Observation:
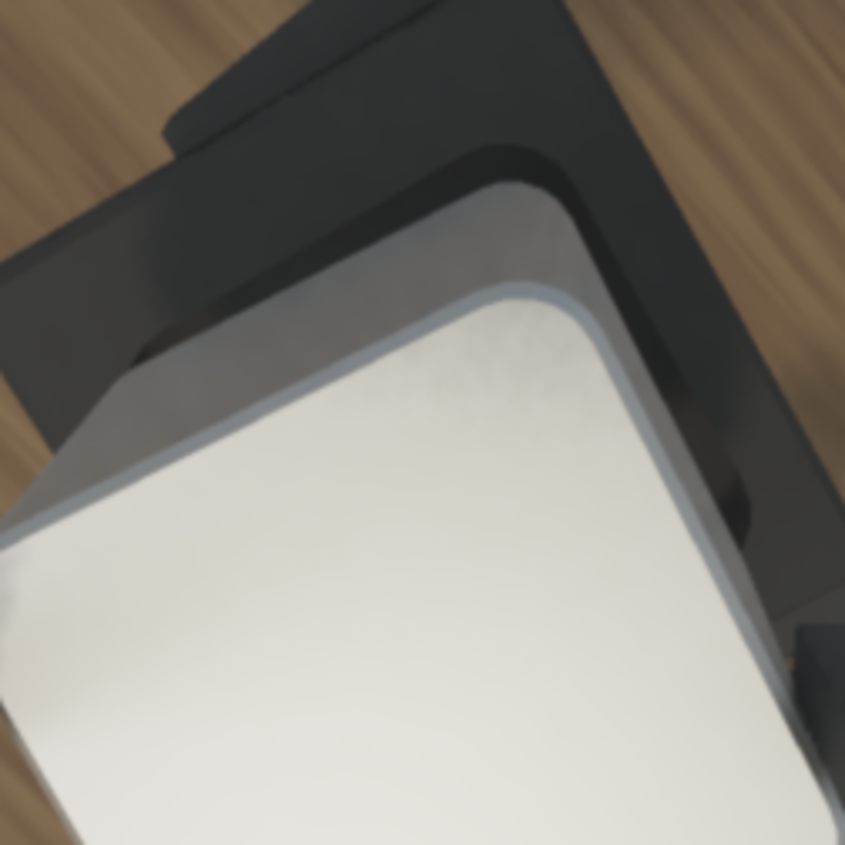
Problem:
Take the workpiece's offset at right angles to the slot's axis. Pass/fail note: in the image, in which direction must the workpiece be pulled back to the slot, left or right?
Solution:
Right
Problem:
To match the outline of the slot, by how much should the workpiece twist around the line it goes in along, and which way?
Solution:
Anticlockwise, 2.9°.
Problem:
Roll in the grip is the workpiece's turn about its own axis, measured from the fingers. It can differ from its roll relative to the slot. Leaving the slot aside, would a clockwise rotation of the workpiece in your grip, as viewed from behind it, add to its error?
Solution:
No
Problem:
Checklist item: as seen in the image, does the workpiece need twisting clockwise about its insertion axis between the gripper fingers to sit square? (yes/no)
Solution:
Yes
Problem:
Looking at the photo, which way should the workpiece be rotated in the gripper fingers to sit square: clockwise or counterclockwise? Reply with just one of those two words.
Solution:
clockwise
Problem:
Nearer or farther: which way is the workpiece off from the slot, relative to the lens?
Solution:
Nearer
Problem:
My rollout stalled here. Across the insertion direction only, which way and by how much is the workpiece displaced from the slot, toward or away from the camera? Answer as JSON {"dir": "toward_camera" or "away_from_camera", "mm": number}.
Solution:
{"dir": "toward_camera", "mm": 2.1}
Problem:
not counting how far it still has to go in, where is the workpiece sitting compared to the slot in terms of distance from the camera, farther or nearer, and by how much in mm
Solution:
nearer, 2.1 mm
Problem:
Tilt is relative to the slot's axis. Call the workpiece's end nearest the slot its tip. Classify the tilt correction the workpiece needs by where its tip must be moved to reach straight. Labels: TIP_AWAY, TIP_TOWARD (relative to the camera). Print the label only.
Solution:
TIP_TOWARD
